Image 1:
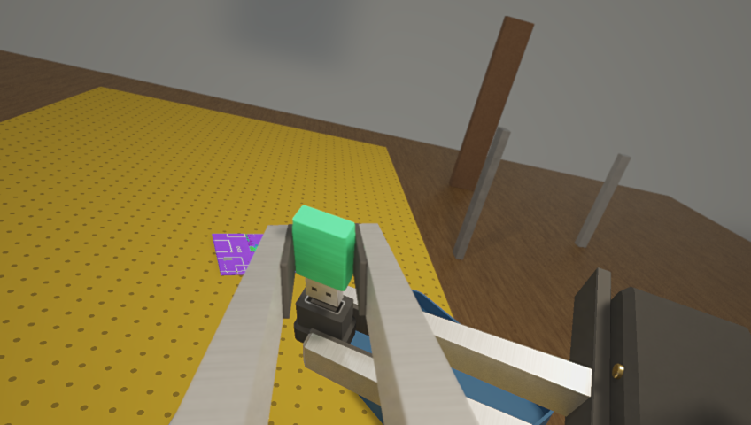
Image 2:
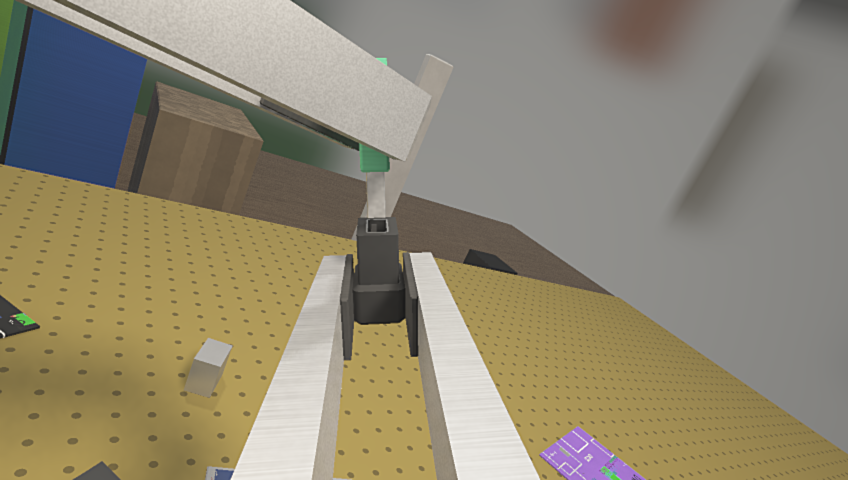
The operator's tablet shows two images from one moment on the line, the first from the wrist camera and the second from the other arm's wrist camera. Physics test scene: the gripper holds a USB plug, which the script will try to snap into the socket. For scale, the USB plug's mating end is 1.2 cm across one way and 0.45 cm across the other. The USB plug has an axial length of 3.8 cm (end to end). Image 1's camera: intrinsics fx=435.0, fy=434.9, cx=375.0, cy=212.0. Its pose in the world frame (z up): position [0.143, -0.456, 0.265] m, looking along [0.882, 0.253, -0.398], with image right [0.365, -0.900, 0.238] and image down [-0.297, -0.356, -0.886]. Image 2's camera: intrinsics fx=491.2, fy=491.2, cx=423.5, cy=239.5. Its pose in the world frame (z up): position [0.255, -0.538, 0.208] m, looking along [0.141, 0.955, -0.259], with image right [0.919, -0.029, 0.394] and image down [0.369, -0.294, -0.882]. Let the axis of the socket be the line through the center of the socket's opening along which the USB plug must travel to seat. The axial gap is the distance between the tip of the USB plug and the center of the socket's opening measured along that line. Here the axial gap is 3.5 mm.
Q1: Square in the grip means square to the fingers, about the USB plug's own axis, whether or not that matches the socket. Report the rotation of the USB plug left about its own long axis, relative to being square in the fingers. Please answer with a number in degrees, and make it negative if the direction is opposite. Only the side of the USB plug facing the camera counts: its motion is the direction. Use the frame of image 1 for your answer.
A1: 27

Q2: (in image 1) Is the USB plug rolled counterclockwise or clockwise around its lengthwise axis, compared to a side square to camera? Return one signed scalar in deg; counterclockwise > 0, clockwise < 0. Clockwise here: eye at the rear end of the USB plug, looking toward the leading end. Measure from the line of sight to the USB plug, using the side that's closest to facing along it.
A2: -27

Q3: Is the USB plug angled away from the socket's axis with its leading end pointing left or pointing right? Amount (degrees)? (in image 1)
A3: 0°
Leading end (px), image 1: (324, 296)
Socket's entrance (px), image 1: (324, 301)
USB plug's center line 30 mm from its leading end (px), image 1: (323, 238)
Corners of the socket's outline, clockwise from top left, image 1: (312, 290), (343, 302), (338, 313), (305, 300)
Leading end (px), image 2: (376, 212)
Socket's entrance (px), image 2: (377, 225)
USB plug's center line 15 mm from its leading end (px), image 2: (374, 155)
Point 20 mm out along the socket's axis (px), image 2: (374, 148)
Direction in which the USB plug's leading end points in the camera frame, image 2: [0.00, 0.96, 0.30]
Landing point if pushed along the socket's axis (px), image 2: (376, 225)
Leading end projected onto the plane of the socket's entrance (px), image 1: (324, 301)
